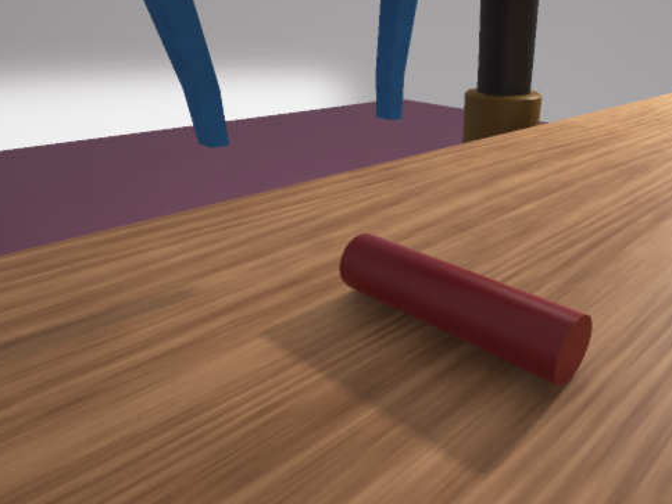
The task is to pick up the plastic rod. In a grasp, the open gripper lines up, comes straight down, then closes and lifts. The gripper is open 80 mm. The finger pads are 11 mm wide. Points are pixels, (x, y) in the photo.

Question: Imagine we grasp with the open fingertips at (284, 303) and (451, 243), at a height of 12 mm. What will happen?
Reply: It's held firmly, and lifts cleanly.
